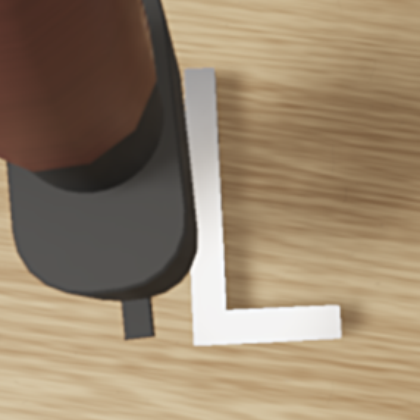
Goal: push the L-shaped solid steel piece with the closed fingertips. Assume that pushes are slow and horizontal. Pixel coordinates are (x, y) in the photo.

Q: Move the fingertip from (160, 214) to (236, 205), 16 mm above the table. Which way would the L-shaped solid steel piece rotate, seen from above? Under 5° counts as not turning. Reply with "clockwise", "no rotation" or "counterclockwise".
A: clockwise
